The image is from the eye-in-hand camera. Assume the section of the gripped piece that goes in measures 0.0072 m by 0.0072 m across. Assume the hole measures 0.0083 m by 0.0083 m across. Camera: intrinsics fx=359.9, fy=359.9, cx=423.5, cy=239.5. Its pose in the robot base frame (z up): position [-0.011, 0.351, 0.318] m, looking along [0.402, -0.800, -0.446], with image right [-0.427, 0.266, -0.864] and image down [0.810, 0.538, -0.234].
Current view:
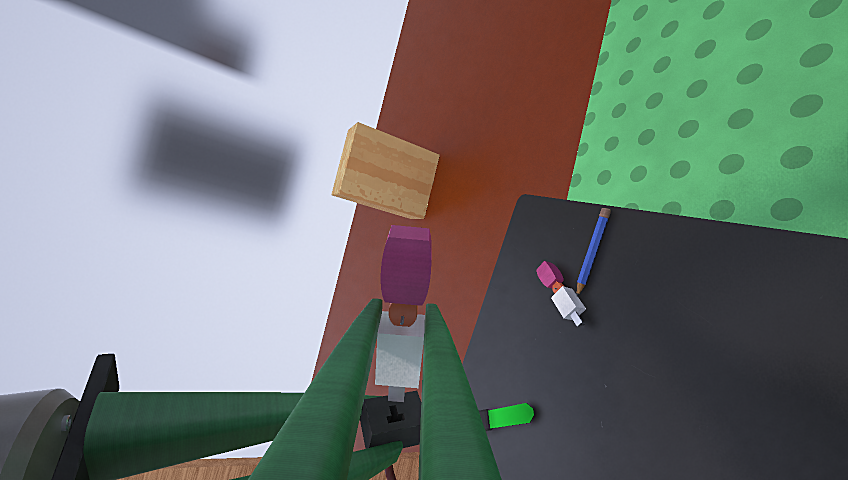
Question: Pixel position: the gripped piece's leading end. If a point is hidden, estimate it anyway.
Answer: (396, 395)
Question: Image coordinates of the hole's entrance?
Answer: (394, 413)
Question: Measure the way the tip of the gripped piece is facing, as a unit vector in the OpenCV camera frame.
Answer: [-0.09, 0.91, 0.40]
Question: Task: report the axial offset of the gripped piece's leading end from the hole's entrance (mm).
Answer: 9.0 mm
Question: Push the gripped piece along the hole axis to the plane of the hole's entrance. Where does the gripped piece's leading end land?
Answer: (393, 407)
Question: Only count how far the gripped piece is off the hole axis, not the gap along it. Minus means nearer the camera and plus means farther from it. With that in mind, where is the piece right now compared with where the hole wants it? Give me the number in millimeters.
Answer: +2.8 mm
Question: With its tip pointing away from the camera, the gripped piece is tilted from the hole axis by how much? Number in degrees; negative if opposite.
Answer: -5.5
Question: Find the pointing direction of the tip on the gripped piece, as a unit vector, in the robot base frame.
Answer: [0.94, 0.14, -0.32]
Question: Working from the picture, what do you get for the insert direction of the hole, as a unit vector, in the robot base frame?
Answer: [0.97, 0.00, -0.24]
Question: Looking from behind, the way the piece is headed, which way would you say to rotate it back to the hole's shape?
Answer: Counterclockwise.
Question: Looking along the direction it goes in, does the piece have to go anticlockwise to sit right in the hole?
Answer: Yes
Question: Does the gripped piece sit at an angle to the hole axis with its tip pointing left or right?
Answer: right
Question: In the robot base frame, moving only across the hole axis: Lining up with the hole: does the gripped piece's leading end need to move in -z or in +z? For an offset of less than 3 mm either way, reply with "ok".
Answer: ok
